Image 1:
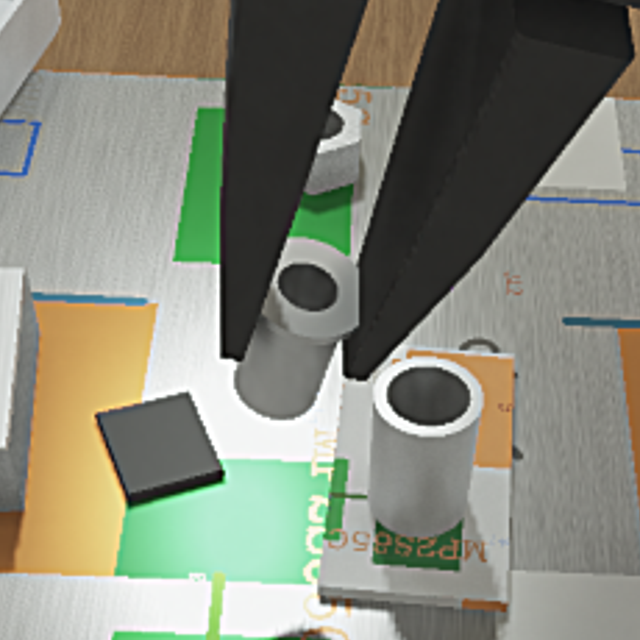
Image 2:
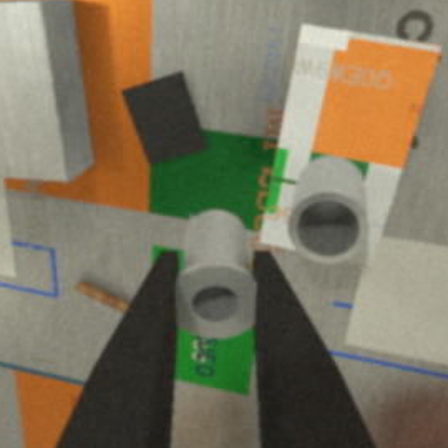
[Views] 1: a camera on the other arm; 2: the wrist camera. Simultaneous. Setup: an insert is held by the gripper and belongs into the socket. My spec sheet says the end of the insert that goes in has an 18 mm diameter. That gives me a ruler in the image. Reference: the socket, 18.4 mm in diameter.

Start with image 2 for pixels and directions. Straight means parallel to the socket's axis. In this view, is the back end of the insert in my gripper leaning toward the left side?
No
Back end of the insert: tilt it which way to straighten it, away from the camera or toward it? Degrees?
Toward the camera, 5°
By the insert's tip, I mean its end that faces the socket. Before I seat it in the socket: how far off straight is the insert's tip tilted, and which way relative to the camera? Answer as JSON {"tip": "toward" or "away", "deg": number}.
{"tip": "toward", "deg": 5}
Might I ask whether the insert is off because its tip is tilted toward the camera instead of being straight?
Yes
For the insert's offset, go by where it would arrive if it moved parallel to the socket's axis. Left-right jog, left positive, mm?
-32 mm
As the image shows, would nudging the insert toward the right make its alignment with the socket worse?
No
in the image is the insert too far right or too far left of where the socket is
too far left
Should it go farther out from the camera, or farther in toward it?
Farther in toward the camera, 9 mm.
